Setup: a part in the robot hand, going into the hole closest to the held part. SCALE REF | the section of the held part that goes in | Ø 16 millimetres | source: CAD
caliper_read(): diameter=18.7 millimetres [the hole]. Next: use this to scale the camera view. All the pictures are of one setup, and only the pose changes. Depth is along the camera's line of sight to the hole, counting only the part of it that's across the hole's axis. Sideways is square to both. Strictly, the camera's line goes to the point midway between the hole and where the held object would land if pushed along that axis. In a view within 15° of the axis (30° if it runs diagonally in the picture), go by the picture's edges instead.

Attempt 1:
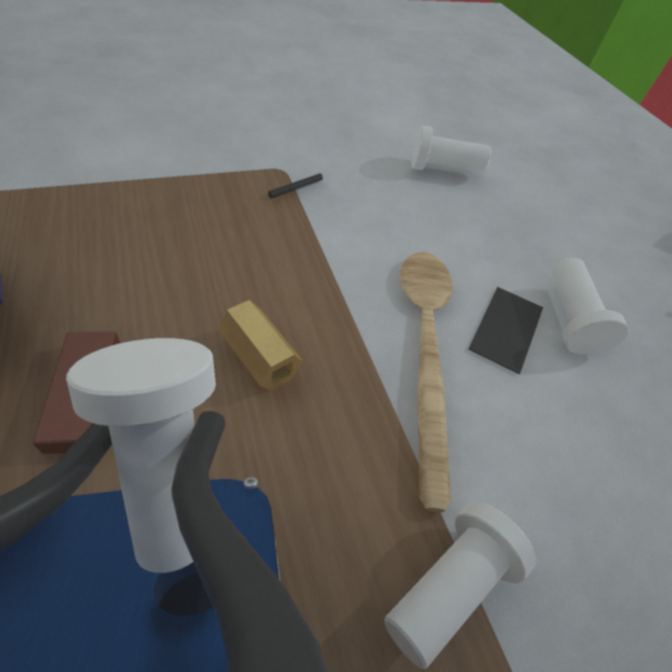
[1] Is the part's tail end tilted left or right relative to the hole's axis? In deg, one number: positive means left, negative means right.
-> 1
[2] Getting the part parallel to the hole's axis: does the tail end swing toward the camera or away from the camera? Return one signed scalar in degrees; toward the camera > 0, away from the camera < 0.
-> -2
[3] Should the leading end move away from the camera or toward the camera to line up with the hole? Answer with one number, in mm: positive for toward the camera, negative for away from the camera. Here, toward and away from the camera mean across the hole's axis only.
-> 2
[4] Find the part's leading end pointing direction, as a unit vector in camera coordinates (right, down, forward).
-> [0.00, 0.93, 0.36]

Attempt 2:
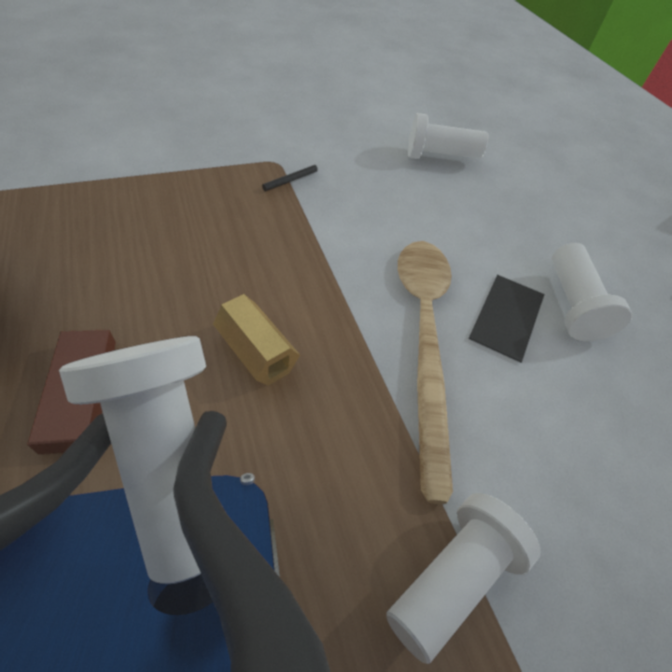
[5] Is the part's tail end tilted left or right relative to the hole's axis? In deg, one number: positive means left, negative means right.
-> 4
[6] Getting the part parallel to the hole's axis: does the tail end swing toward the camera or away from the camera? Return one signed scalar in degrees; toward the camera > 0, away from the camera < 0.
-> 14
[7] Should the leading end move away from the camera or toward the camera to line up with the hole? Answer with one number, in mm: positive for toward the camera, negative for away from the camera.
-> -5
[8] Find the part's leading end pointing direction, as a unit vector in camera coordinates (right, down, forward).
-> [0.19, 0.97, 0.14]

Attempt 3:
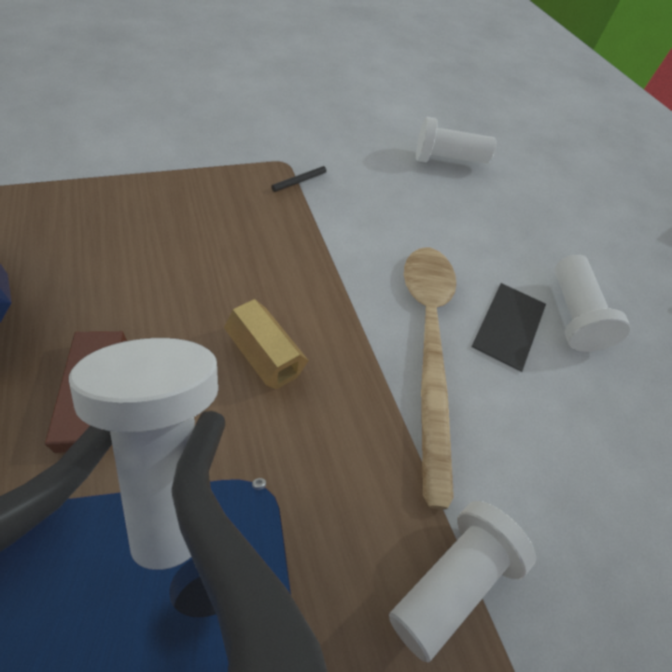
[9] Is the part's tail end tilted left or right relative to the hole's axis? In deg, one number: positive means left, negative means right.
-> -2
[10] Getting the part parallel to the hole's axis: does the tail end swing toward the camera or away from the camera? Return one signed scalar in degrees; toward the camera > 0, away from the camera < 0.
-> -4
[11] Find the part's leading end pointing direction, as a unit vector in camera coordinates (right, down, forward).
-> [-0.06, 0.91, 0.40]

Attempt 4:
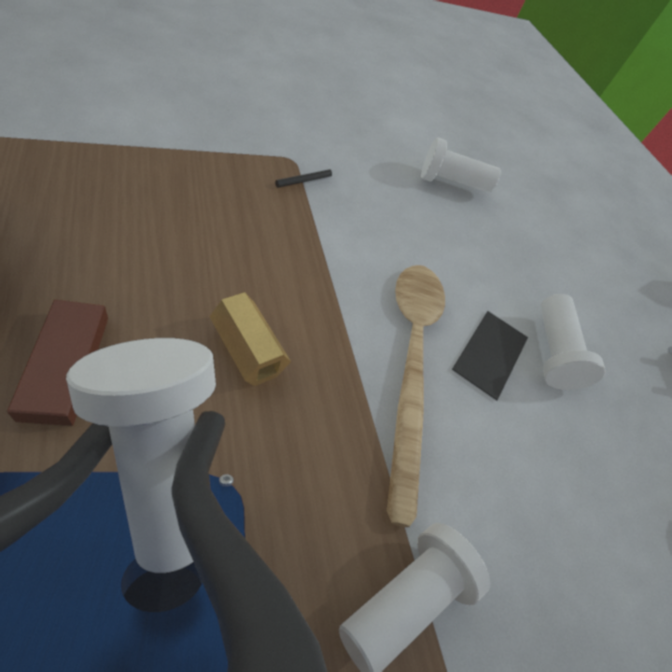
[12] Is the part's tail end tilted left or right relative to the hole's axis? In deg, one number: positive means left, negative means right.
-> 8
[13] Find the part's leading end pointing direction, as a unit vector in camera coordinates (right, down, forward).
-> [0.00, 0.93, 0.36]

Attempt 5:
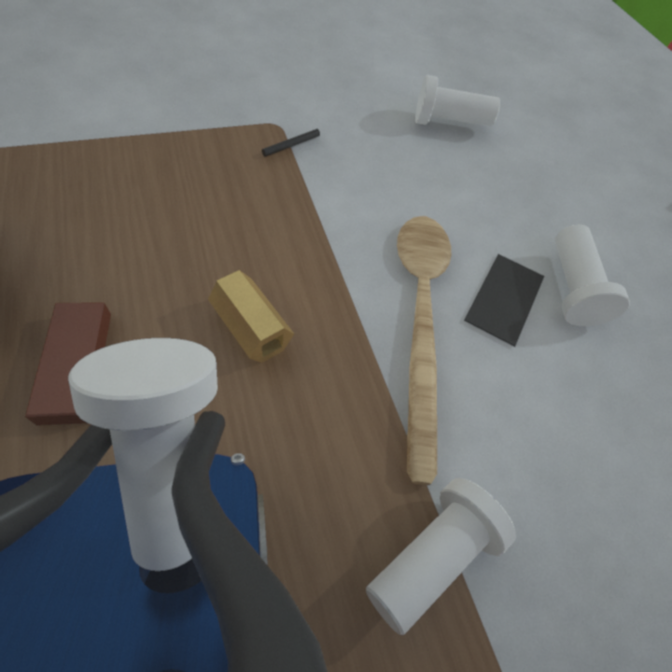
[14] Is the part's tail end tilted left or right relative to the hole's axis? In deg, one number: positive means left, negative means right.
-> -3
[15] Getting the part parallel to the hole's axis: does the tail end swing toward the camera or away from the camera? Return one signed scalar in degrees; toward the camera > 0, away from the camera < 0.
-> 1
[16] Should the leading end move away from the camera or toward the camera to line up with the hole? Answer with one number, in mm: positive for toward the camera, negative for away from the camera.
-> -2
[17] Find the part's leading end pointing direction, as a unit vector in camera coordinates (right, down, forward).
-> [-0.04, 0.92, 0.39]

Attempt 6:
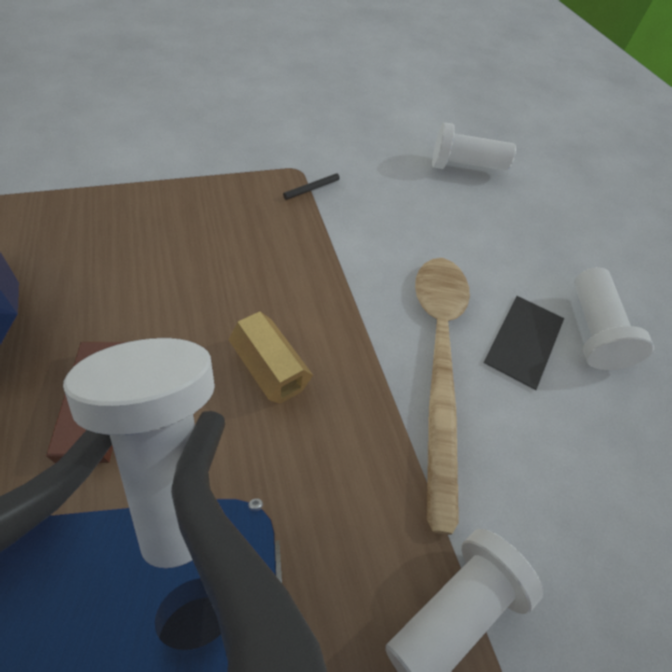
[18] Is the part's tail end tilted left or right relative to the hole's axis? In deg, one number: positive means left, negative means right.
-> 2
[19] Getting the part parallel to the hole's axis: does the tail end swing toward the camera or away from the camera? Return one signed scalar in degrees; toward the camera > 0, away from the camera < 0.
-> -3
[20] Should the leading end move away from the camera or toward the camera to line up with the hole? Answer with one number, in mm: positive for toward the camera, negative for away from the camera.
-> 6
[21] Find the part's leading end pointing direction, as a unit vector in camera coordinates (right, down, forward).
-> [0.01, 0.91, 0.42]

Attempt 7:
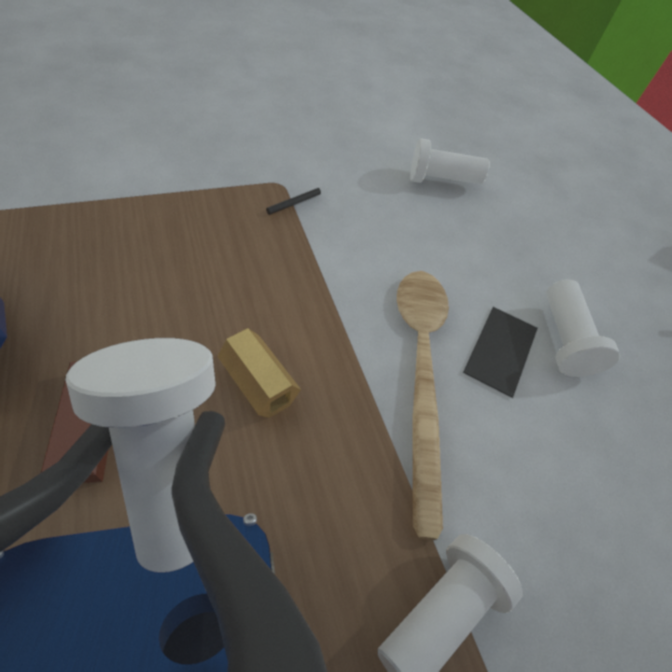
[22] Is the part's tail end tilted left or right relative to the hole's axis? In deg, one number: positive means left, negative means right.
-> 0
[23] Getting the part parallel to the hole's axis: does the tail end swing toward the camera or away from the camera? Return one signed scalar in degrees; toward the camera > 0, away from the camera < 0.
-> 0
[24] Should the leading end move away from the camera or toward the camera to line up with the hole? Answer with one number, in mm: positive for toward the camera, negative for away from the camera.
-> 2
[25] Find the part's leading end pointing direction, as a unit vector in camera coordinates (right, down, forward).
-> [0.00, 0.93, 0.37]

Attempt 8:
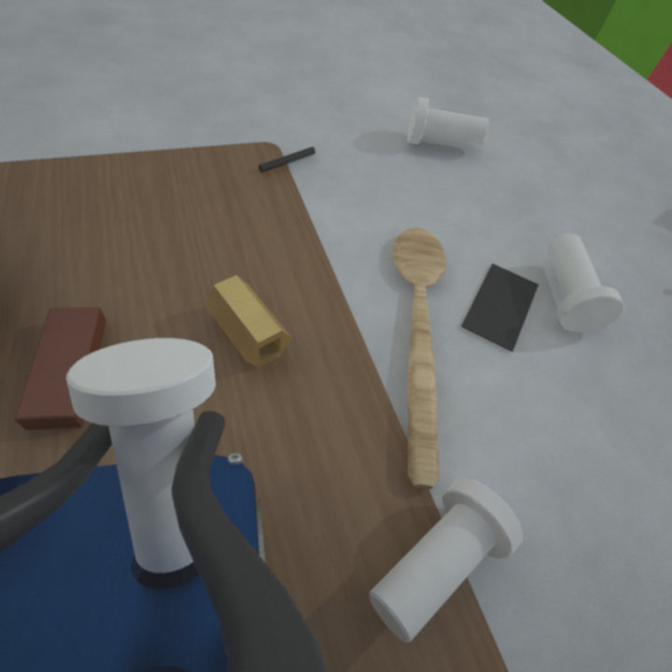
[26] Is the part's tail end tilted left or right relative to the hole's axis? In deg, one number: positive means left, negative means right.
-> 0
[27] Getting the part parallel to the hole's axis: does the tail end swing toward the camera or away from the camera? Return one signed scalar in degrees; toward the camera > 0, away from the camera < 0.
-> 0
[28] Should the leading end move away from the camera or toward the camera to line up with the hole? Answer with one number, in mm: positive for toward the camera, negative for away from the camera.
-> 0
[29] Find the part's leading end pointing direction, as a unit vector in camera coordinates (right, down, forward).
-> [0.00, 0.93, 0.36]
